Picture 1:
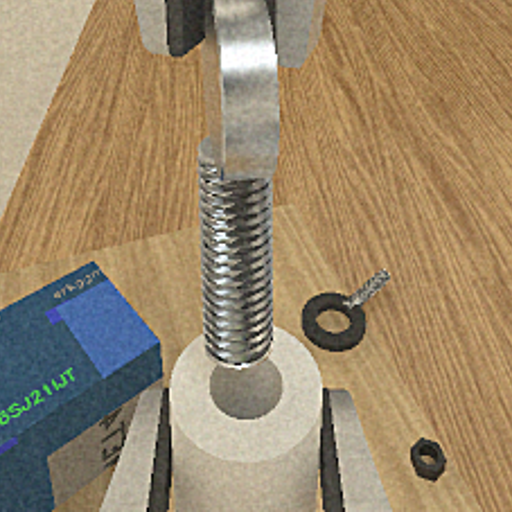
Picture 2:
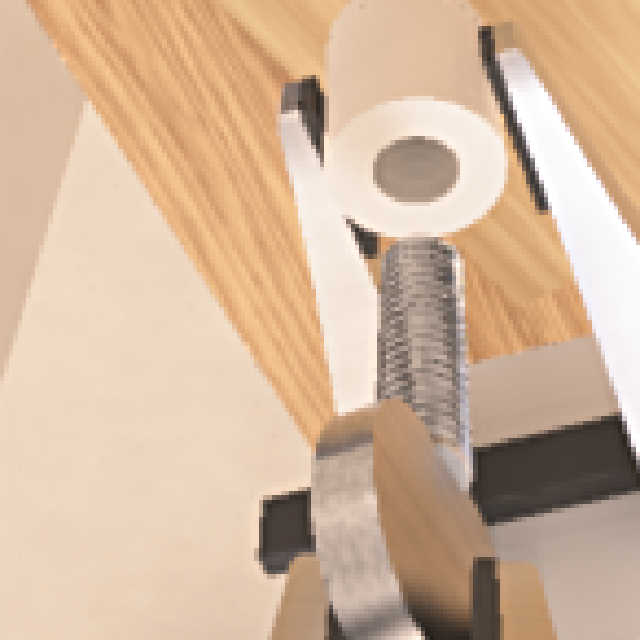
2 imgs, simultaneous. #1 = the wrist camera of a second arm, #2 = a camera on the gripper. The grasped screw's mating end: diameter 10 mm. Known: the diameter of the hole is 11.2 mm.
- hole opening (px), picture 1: (246, 384)
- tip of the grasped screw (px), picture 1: (238, 344)
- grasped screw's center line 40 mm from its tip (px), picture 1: (233, 73)
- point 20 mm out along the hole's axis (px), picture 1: (246, 278)
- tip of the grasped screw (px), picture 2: (422, 266)
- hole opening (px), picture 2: (416, 171)
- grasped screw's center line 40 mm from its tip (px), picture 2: (421, 571)
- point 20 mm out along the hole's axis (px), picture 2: (424, 296)
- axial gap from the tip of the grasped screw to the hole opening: 12 mm
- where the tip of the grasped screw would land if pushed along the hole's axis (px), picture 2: (417, 193)
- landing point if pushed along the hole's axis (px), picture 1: (238, 406)
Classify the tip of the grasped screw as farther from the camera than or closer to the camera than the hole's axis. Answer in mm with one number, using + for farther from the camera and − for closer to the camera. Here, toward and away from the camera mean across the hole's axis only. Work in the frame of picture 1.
-4
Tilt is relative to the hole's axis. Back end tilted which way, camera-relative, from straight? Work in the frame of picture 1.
Away from the camera.
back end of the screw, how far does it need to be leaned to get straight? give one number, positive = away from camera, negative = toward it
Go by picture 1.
-7.0°
